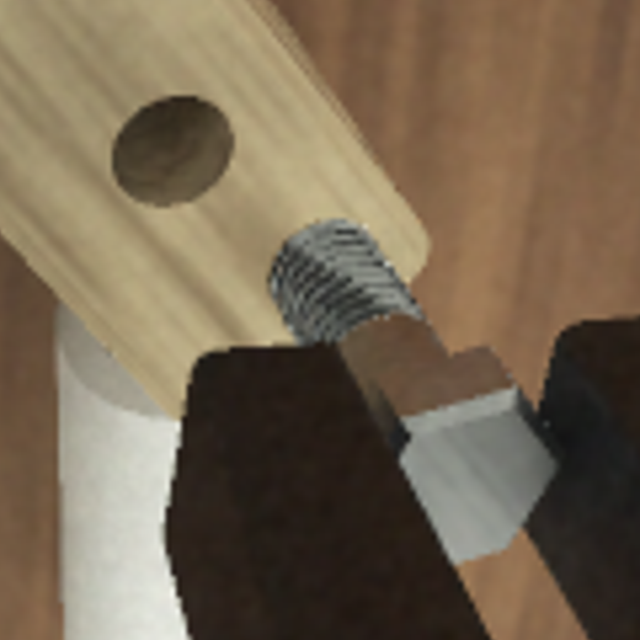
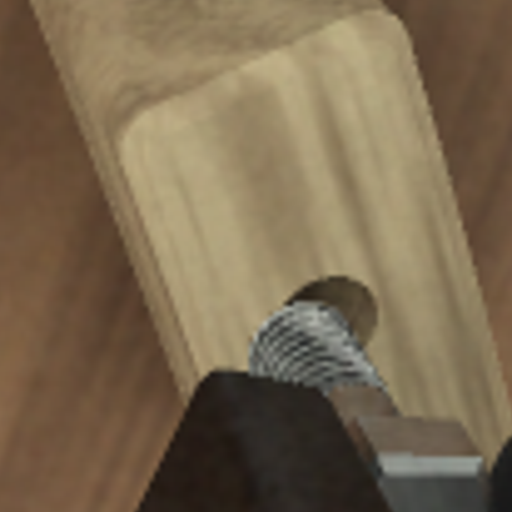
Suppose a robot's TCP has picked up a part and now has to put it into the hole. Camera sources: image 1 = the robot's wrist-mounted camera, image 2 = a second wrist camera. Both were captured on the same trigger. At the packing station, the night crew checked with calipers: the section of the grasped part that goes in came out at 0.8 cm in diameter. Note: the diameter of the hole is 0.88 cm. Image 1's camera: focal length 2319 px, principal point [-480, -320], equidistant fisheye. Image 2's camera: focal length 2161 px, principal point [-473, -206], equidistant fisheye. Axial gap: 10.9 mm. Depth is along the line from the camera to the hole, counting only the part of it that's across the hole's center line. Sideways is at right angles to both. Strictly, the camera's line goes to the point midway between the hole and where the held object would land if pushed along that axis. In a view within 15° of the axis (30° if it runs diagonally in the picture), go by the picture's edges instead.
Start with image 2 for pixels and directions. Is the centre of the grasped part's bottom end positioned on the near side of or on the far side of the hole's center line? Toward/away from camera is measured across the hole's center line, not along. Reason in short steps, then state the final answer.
Image 2: tip at [297, 347], hole at [325, 326]
Image 1: tip at [321, 266], hole at [173, 152]
Let g be the gap along the axis, d the offset away from image 2's camera, and s the offset to the right in image 2
s ≈ -2.5 mm
In image 2 it looks 0.2 mm out along the axis: 0.61 g + 0.79 d + 0.01 s = 0.2
In image 1 it looks 11.5 mm out along the axis: 0.55 g - 0.78 d + 0.3 s = 11.5
Solving: g = 10.8 mm, d = -8.1 mm
So: near side
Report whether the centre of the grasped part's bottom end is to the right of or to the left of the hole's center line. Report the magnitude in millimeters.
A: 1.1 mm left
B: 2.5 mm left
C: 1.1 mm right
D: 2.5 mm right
B
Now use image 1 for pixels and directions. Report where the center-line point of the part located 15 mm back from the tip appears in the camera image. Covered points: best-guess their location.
[401, 396]
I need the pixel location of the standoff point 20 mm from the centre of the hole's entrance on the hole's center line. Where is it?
[252, 308]
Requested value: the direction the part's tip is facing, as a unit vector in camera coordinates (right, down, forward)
[-0.04, -0.32, 0.95]
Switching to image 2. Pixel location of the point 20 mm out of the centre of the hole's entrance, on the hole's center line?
[414, 472]
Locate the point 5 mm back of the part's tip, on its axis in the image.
[317, 383]
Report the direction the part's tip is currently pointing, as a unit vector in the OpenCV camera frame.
[0.03, -0.27, 0.96]
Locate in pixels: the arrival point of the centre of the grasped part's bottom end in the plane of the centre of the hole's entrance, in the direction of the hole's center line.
[253, 271]
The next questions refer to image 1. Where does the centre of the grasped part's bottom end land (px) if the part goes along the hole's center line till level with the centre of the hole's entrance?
[275, 186]
